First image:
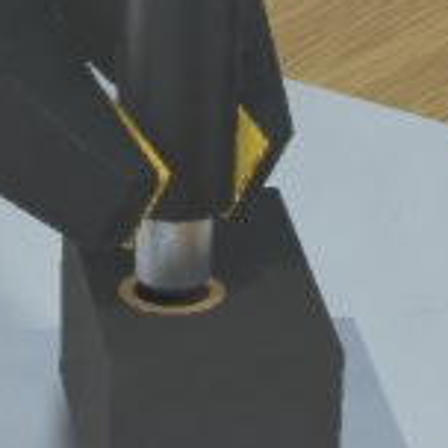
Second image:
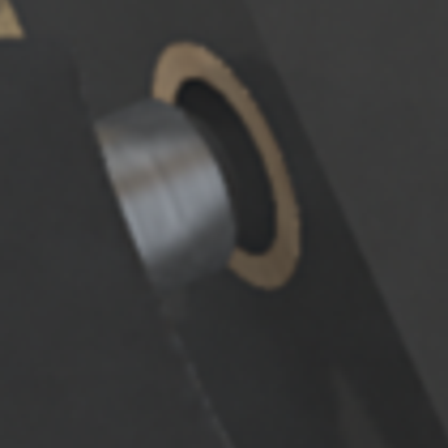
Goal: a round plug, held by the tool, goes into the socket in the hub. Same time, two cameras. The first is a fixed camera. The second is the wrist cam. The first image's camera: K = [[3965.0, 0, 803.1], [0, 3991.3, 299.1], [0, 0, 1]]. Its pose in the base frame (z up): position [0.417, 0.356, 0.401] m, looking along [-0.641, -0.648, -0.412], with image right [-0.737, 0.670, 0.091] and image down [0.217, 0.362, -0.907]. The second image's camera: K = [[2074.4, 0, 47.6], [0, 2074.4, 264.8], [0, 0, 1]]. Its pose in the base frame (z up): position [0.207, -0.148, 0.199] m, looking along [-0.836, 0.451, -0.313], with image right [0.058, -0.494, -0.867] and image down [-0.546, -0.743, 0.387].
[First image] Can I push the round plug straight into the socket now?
Yes. It's lined up and straight, so slide it straight in.
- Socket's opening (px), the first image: (171, 291)
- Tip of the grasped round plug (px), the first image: (172, 283)
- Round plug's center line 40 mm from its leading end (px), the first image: (179, 32)
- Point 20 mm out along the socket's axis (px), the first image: (175, 167)
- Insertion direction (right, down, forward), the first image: [-0.09, 0.91, 0.41]
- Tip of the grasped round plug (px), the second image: (207, 174)
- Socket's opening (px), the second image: (224, 166)
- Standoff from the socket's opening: 1.2 mm
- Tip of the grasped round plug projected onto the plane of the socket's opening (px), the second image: (224, 166)
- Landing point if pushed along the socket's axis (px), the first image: (171, 291)
